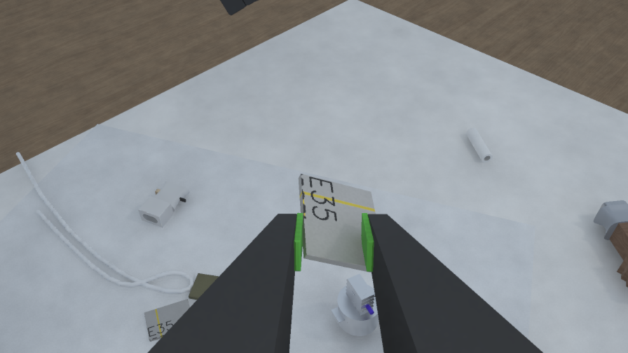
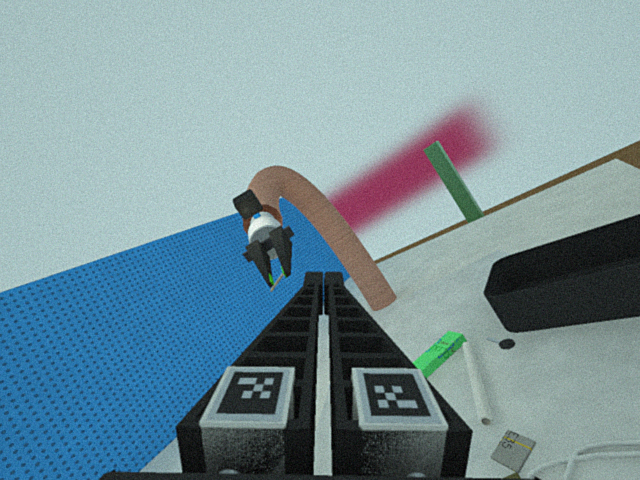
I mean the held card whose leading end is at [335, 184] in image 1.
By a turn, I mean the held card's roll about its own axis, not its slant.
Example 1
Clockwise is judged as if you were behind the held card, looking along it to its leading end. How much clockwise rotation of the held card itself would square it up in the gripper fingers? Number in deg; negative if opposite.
-22

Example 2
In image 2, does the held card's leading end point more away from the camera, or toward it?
toward

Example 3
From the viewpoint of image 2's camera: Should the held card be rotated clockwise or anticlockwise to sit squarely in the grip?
clockwise
